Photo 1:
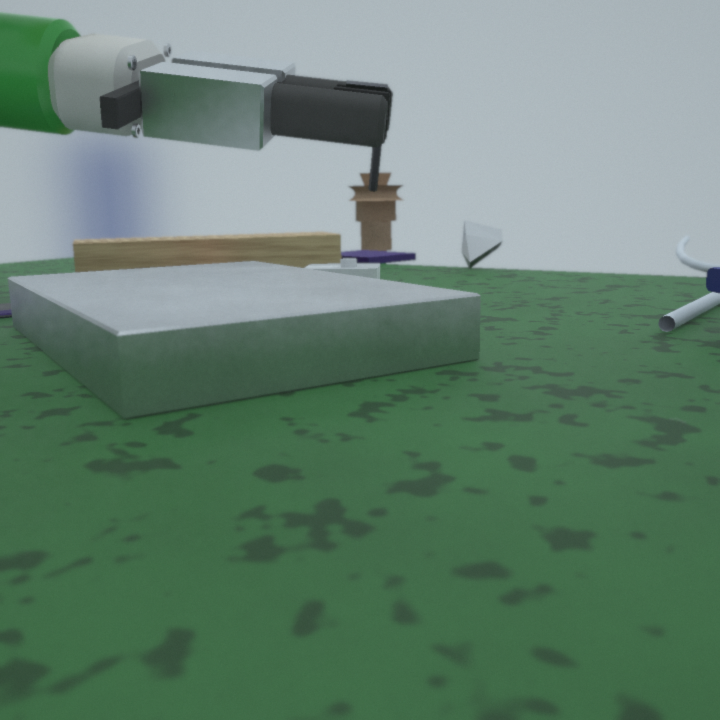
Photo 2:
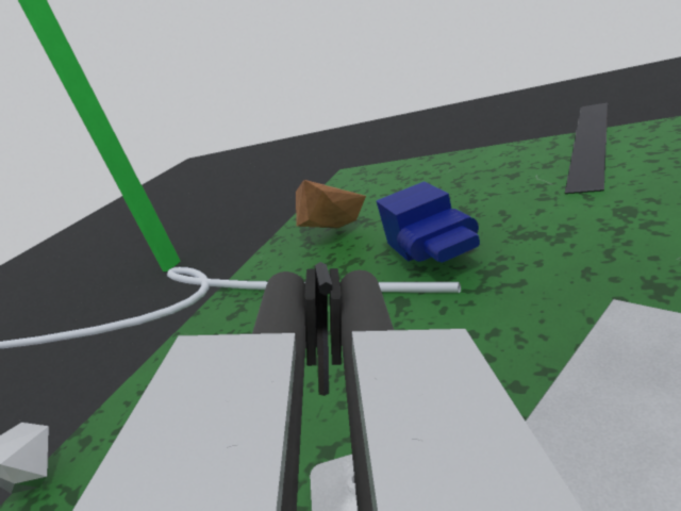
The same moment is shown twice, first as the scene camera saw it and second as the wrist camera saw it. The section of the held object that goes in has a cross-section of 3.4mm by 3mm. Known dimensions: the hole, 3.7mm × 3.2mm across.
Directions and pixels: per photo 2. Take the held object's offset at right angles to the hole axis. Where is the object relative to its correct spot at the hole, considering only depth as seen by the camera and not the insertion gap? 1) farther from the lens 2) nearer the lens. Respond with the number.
1
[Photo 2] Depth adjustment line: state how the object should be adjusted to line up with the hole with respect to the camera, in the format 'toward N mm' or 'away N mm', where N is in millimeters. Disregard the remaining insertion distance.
toward 9.6 mm
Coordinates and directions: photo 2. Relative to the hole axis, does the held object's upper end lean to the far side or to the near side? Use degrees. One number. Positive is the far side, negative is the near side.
4
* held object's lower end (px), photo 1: (372, 190)
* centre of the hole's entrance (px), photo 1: (348, 259)
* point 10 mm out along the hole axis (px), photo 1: (348, 232)
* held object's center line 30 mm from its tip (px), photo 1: (380, 109)
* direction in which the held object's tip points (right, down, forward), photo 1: [-0.09, 0.86, 0.49]
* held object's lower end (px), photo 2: (323, 393)
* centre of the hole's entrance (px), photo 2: (357, 478)
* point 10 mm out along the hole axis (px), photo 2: (347, 455)
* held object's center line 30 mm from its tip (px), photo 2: (321, 294)
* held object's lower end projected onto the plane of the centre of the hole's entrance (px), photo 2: (348, 453)
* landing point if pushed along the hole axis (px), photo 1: (373, 258)
